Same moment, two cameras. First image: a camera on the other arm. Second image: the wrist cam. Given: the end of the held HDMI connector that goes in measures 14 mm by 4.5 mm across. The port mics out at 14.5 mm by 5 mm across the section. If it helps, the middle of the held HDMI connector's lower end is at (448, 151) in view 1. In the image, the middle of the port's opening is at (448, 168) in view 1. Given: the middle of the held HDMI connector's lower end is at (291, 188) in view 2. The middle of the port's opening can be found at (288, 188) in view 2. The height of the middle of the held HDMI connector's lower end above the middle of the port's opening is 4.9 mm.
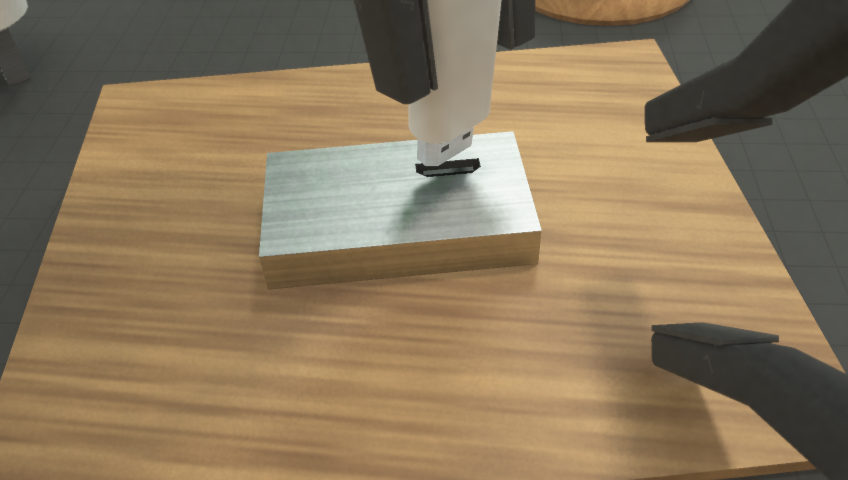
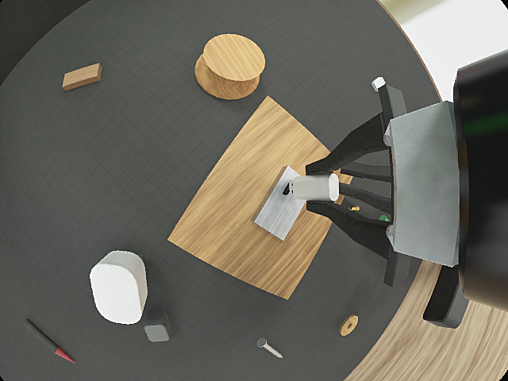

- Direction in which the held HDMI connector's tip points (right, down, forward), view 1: [-0.02, 0.65, 0.76]

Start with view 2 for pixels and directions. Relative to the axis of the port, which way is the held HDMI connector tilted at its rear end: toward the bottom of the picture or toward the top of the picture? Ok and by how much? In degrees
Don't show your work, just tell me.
0°

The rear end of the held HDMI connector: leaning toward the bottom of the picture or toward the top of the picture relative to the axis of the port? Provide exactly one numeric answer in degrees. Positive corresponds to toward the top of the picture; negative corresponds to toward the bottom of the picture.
0

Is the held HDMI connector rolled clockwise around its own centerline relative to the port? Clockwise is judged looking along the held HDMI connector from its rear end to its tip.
No

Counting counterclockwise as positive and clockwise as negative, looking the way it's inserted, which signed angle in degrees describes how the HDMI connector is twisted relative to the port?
36°

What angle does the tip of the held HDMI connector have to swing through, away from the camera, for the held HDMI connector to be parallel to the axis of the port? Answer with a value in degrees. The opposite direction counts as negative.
+5

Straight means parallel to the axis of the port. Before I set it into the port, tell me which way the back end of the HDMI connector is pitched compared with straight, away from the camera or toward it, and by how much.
Away from the camera by 5°
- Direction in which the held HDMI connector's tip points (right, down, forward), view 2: [-0.42, 0.01, 0.91]
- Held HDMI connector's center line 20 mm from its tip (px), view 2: (306, 187)
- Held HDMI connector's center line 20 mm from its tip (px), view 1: (451, 77)
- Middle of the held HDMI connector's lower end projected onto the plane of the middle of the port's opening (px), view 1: (448, 168)
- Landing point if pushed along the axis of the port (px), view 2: (288, 188)
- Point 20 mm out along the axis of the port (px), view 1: (446, 93)
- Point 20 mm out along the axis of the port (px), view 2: (301, 187)

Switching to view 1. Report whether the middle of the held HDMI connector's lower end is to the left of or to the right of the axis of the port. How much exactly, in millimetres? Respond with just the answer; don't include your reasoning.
0.0 mm
